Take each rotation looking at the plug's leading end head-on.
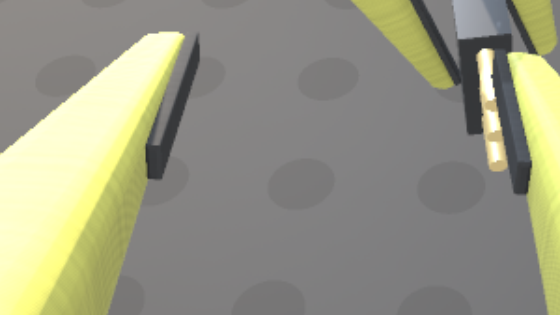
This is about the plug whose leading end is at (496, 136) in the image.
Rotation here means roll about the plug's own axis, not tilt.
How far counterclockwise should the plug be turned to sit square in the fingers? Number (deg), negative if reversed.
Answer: 19
